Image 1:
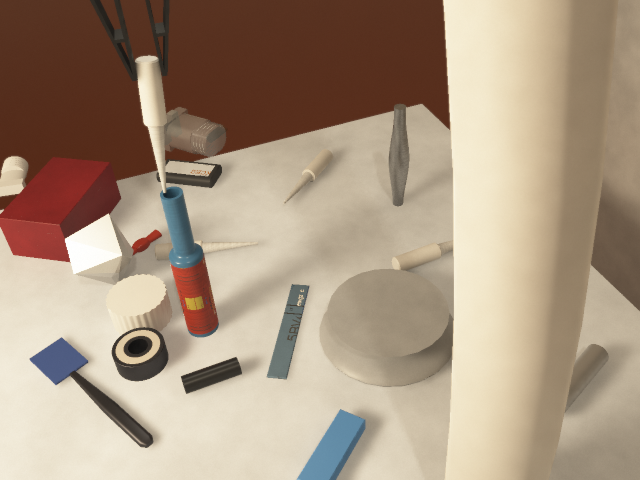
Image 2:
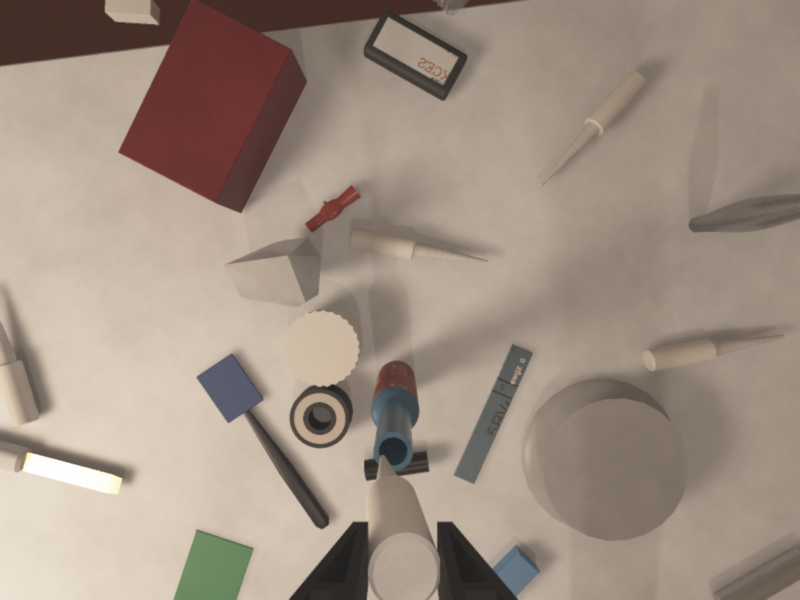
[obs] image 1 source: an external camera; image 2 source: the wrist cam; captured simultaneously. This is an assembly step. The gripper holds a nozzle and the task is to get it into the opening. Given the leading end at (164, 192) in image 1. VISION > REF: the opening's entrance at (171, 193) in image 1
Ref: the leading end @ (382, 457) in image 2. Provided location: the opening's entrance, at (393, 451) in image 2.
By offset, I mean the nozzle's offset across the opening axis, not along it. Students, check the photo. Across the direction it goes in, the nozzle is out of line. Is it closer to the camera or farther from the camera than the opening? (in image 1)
Closer
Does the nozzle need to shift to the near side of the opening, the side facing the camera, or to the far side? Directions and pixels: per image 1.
far
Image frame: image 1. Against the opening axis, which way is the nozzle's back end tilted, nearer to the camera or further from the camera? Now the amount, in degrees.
Further, 7.7°
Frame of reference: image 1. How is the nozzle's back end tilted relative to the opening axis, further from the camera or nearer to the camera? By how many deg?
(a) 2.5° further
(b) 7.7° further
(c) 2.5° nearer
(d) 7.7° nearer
b
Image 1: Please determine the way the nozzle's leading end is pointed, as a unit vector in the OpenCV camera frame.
[0.00, 0.85, 0.52]
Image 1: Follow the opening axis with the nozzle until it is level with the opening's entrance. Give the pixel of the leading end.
(165, 195)
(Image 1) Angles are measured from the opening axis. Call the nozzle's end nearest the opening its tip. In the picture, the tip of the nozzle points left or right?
left
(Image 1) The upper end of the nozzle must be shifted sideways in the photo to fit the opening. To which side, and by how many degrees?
Left, 5.4°
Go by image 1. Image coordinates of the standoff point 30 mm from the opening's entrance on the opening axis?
(162, 157)
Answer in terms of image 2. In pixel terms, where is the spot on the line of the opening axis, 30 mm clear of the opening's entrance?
(391, 483)
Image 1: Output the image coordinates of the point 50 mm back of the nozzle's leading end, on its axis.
(155, 125)
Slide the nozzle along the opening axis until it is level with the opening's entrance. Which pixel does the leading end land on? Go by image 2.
(383, 454)
